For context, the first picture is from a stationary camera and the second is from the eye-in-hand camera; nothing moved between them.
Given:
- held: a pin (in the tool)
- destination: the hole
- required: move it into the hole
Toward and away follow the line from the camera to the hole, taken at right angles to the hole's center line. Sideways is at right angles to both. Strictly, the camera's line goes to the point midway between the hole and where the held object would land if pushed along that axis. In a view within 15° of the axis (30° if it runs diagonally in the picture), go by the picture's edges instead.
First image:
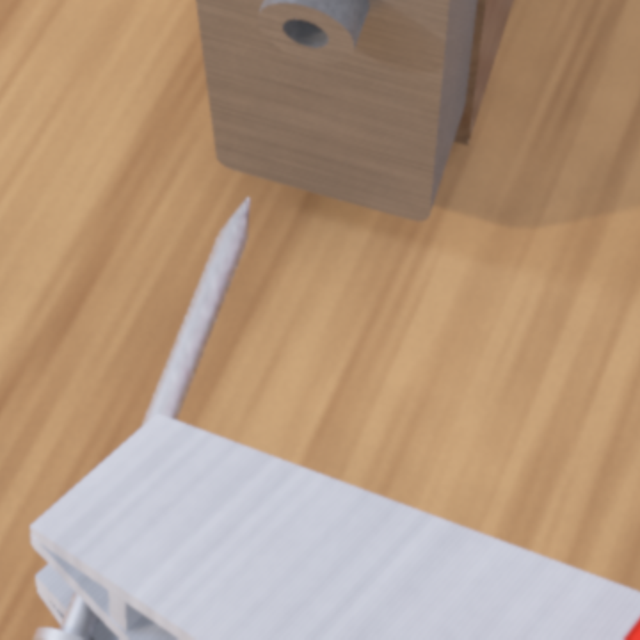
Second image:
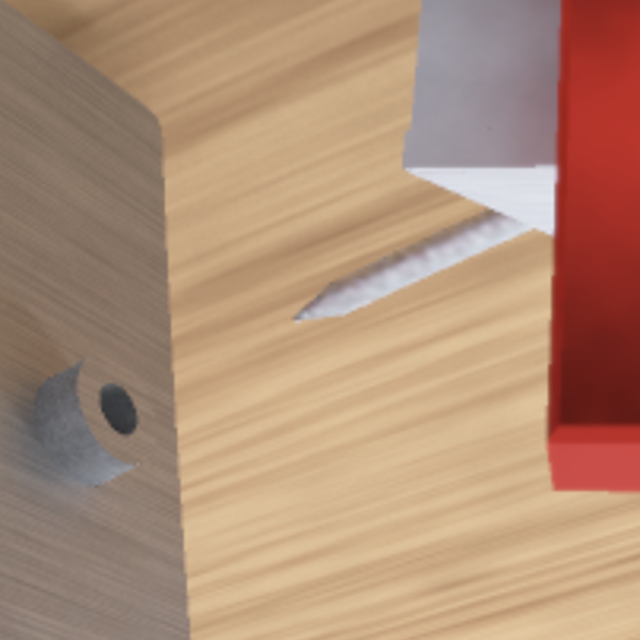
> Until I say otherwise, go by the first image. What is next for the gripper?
It's lined up and straight, so guide it straight in.
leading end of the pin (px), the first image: [248, 198]
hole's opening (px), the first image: [305, 33]
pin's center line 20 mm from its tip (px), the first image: [182, 364]
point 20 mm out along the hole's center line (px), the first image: [248, 178]
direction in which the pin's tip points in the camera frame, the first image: [0.27, -0.78, 0.56]
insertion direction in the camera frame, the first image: [0.27, -0.79, 0.56]
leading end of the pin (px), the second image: [294, 319]
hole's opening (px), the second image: [118, 408]
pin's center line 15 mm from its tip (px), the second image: [432, 254]
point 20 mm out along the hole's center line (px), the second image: [278, 329]
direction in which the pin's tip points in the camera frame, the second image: [-0.85, 0.30, 0.43]
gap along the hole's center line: 0.0226 m
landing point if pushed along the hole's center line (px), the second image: [112, 409]
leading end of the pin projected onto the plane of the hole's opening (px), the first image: [313, 33]
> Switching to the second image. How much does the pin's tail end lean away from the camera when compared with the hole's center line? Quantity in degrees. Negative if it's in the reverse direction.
0
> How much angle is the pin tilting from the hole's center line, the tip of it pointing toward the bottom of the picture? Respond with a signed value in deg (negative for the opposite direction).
0
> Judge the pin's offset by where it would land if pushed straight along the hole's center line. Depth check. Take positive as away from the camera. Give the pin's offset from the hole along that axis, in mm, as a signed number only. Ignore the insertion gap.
-1.1
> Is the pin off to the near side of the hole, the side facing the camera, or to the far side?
near
